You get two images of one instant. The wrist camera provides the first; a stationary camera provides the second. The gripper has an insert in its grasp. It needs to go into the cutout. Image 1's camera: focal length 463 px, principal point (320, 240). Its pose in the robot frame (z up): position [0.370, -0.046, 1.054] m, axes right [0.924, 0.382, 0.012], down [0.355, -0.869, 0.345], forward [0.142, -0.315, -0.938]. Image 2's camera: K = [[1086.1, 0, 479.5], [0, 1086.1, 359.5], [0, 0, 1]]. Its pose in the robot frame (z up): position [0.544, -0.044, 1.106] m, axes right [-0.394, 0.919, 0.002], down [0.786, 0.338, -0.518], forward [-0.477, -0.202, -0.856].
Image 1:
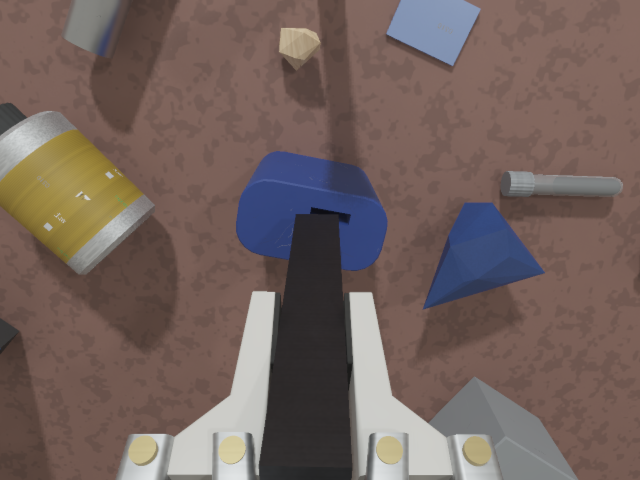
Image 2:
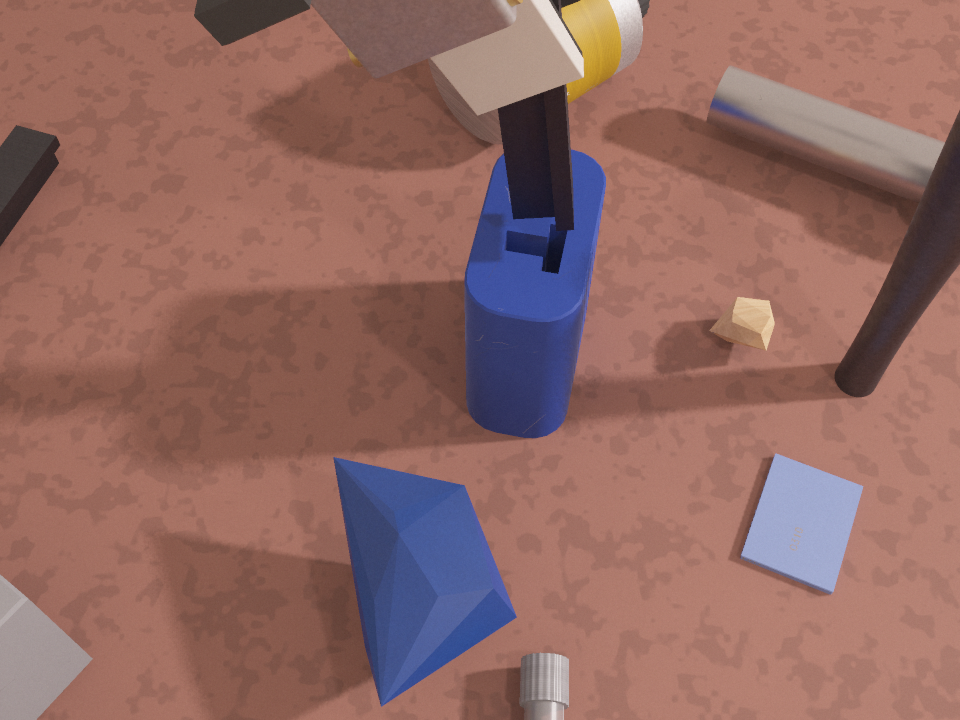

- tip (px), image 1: (316, 233)
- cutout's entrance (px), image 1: (327, 229)
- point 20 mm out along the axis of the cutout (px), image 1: (328, 250)
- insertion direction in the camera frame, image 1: [-0.01, -0.35, 0.94]
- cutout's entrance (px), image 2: (533, 245)
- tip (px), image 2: (543, 208)
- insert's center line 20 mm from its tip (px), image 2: (537, 147)
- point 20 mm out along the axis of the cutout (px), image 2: (537, 190)
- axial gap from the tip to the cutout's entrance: 9.2 mm
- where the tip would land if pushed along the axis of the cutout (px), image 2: (541, 232)
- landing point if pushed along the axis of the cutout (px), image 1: (316, 224)

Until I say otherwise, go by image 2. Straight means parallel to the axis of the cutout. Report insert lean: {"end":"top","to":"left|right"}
{"end":"top","to":"left"}

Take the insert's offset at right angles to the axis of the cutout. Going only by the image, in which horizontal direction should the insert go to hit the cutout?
Leftward

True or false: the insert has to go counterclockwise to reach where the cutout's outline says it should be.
False.

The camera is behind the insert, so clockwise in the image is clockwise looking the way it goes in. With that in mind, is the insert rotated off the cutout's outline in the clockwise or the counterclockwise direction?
It's rotated off in the counterclockwise direction.

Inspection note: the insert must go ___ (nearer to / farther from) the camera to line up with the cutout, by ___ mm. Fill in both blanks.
Nearer to, 3.8 mm

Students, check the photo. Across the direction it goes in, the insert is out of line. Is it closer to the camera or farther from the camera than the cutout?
Farther
